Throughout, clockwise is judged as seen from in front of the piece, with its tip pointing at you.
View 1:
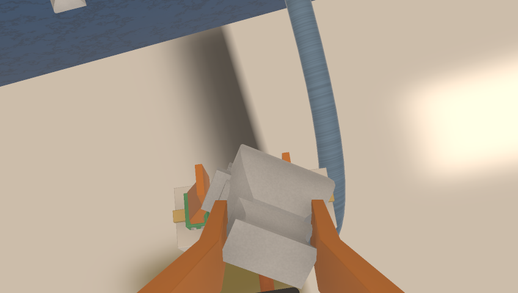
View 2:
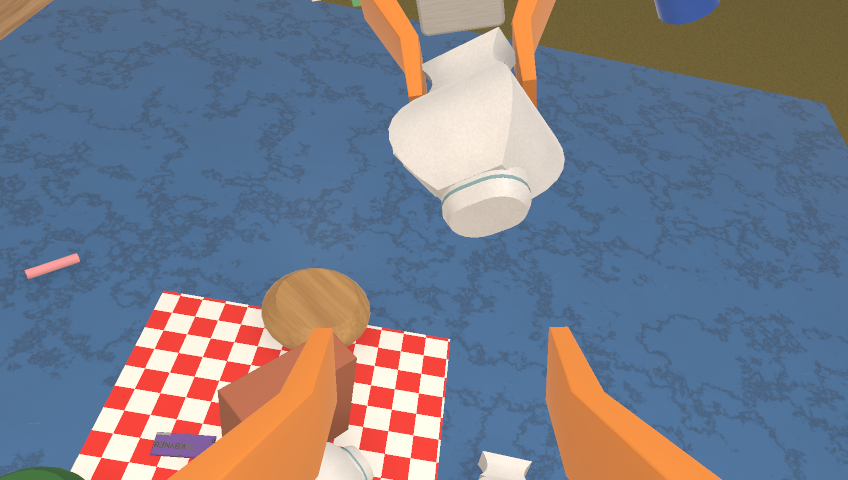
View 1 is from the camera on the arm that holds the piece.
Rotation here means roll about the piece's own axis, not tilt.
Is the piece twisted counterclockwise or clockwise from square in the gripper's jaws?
counterclockwise
